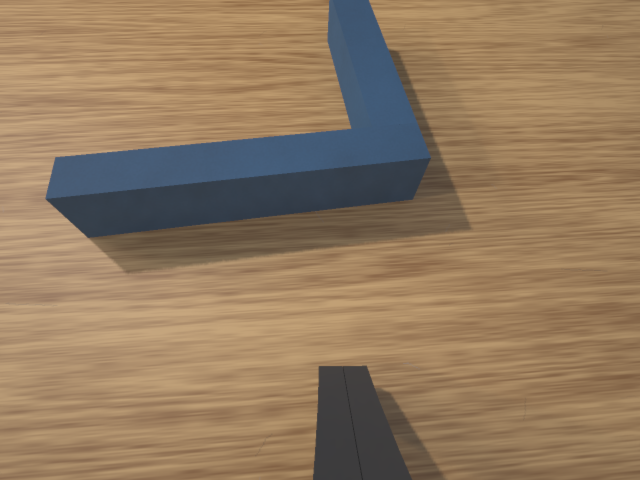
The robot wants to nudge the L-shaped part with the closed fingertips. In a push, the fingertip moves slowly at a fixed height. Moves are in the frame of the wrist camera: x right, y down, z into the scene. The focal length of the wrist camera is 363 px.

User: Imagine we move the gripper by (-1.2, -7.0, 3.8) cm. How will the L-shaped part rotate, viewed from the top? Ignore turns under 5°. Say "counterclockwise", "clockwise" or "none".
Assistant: none

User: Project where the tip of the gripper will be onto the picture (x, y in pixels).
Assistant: (307, 170)

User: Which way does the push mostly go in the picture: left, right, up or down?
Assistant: up

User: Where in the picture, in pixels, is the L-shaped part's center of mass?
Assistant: (304, 130)

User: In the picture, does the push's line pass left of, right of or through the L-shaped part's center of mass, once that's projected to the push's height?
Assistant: Through it

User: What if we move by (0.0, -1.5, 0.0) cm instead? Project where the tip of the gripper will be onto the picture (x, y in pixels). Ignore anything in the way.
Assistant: (341, 330)

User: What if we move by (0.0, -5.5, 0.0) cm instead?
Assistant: (341, 199)
